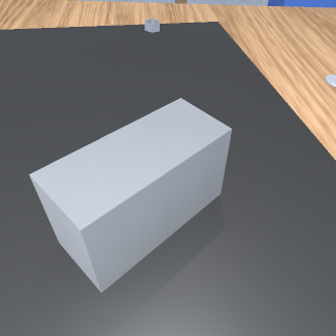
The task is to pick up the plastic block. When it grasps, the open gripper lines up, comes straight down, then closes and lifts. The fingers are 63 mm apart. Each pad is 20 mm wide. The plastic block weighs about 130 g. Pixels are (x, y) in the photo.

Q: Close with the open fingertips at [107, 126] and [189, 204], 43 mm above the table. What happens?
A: It's held firmly, and lifts cleanly.
